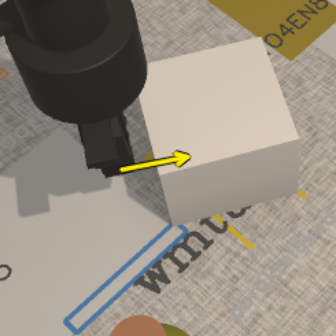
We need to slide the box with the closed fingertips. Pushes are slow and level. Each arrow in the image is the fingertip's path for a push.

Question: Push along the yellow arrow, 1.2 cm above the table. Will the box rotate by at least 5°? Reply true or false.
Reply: false
